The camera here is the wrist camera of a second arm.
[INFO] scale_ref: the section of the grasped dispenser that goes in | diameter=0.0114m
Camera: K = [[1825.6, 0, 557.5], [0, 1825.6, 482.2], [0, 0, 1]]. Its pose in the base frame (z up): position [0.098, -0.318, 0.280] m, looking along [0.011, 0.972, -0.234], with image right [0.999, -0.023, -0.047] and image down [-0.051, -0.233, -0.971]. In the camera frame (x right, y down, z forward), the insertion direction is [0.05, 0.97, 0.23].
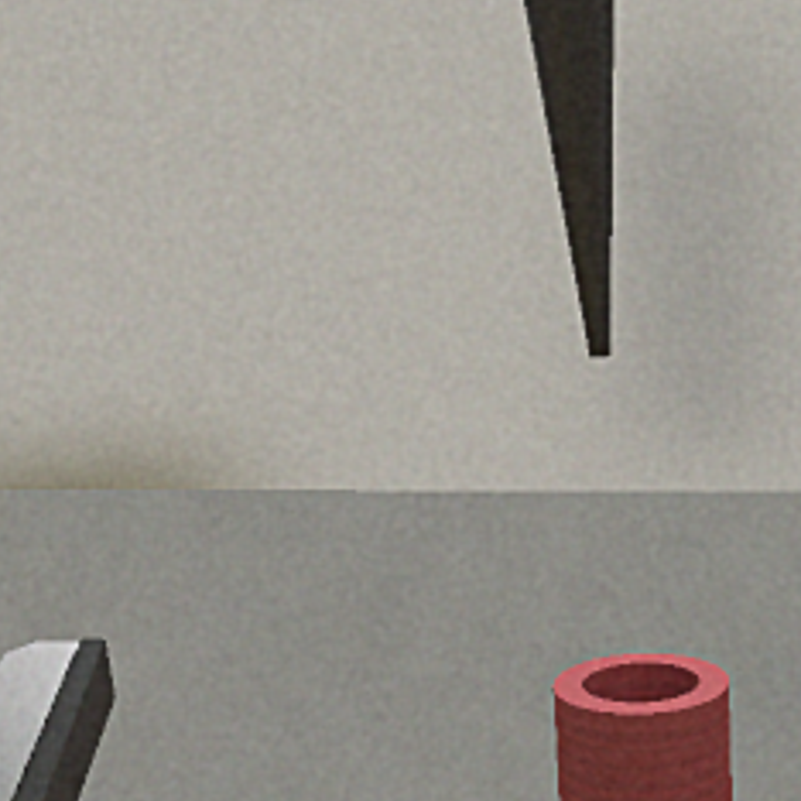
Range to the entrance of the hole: 21.0 cm

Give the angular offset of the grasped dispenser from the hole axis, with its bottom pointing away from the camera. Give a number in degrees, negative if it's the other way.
+2

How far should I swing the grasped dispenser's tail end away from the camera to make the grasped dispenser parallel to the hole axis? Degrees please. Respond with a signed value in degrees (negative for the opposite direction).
+2
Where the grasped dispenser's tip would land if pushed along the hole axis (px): (614, 693)

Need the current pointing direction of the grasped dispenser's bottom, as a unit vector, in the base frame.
[0.05, 0.04, -1.00]

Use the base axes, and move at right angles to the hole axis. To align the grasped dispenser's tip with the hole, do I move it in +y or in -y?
+y
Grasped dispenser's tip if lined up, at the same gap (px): (628, 349)
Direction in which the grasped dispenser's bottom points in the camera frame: [0.09, 0.96, 0.27]

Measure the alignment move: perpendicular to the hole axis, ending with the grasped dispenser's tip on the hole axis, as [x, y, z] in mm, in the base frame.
[3.2, 3.3, 0.0]
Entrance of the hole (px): (641, 682)
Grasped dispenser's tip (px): (600, 356)

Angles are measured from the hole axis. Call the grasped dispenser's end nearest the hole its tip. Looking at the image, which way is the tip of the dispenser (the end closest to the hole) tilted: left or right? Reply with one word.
right

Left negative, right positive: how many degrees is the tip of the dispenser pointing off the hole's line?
2°

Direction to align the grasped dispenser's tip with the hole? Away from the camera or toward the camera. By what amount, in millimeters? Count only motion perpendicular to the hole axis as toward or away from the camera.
3.5 mm away

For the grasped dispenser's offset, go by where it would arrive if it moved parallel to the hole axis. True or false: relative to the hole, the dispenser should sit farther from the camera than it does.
True
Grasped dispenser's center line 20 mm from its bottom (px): (583, 168)
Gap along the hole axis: 38.4 mm
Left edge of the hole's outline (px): (582, 684)
